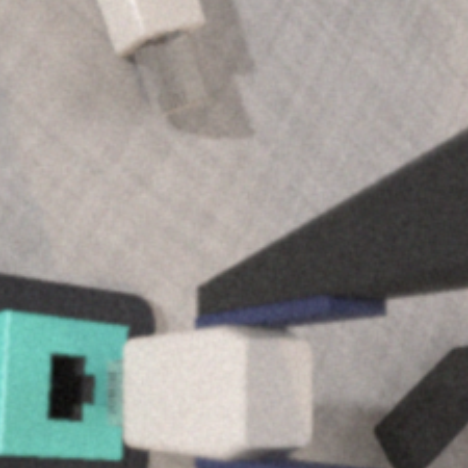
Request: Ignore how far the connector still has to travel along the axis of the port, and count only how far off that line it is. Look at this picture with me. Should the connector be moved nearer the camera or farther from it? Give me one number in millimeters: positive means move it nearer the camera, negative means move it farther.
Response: +10.1 mm
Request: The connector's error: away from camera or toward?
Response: Away from the camera.
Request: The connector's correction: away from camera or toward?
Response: Toward the camera.
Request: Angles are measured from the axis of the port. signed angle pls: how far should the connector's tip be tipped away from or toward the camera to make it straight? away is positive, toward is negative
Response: -7°
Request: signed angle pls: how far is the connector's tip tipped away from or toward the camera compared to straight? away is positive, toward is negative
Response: +7°
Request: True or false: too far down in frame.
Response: True
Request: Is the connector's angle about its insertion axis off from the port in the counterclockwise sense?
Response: Yes.
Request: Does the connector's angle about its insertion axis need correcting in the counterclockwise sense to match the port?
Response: No.
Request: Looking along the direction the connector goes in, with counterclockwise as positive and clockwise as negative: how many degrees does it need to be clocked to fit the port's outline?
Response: -4°
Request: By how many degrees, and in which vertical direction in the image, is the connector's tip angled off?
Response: 2° up
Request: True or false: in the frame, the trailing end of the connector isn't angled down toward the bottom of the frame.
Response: False
